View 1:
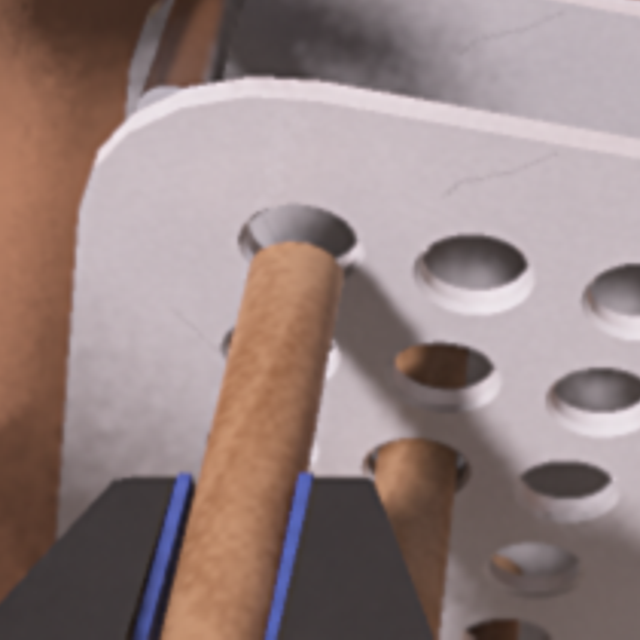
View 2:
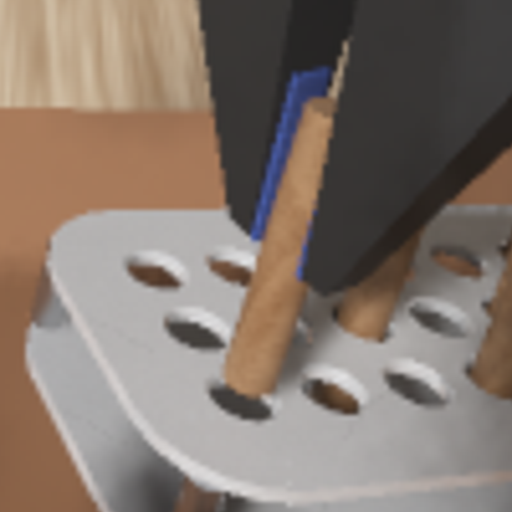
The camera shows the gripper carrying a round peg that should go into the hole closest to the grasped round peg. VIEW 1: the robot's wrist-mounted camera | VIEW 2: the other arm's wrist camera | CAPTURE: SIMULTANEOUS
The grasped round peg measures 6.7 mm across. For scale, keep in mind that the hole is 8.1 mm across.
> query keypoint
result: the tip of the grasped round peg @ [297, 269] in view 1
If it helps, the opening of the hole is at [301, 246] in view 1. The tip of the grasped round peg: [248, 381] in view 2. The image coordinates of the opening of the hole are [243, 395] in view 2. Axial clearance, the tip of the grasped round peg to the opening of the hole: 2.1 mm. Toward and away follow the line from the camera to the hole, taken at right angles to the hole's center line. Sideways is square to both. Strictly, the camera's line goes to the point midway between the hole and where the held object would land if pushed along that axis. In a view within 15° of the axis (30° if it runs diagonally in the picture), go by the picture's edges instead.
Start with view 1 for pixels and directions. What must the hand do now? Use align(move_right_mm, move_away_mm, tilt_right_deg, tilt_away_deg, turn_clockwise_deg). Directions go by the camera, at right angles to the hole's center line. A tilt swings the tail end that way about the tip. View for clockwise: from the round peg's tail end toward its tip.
align(0.0, 0.0, 0, 0, 0)
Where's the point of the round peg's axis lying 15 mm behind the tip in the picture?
[259, 451]
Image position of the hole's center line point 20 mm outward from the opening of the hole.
[249, 492]
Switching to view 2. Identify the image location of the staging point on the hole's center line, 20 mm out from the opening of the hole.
[289, 257]
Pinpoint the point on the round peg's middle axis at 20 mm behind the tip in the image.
[293, 241]
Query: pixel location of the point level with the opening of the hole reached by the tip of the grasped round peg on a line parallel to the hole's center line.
[243, 395]
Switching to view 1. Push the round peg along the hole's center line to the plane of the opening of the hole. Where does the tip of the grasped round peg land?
[302, 246]
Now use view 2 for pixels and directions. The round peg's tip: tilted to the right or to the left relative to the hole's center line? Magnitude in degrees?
0°
